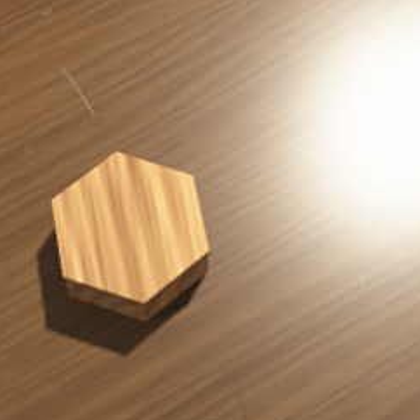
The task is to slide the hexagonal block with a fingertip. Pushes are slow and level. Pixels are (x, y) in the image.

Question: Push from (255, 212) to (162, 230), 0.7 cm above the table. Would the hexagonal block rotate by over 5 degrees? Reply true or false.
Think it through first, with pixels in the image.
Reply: In the image, it goes mostly left.
The center of mass is at (131, 236).
The push's line passes through the center of mass.
Pushing left, through the center of mass, slides it with almost no turn.
Answer: false
